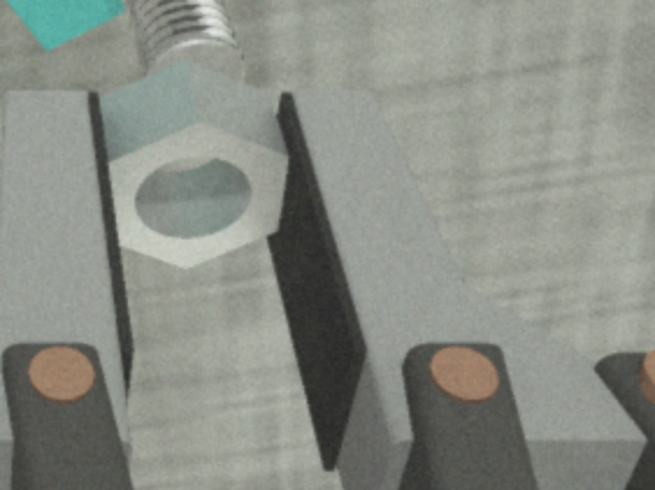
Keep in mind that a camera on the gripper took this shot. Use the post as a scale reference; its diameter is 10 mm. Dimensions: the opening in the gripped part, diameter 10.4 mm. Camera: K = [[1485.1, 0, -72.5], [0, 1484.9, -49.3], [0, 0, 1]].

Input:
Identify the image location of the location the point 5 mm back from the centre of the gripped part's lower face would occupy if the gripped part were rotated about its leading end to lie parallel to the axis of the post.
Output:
(188,170)

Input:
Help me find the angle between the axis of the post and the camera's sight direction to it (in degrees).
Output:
44.0

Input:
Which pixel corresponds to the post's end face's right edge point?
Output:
(245,65)

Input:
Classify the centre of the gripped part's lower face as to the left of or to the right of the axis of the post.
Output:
left

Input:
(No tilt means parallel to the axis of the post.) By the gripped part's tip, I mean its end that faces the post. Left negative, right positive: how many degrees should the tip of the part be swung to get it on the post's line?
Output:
-2.0°

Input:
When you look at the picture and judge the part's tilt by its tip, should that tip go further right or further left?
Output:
The tip should go further left.

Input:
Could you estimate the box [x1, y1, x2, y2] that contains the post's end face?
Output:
[147, 40, 245, 114]

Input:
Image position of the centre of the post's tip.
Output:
(196,78)

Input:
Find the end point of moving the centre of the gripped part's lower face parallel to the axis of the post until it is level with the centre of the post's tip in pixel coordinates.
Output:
(164,84)

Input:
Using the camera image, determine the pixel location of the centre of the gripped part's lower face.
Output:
(177,132)

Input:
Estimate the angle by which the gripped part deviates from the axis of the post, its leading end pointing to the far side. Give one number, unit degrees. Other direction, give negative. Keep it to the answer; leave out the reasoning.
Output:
1.3

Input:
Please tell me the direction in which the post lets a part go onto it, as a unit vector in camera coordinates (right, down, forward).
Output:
[-0.06, -0.60, 0.80]

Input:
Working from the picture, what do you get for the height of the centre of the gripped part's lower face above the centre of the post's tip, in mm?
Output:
6.6

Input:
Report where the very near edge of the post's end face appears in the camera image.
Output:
(186,43)

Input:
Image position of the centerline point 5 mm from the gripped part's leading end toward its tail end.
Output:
(186,170)
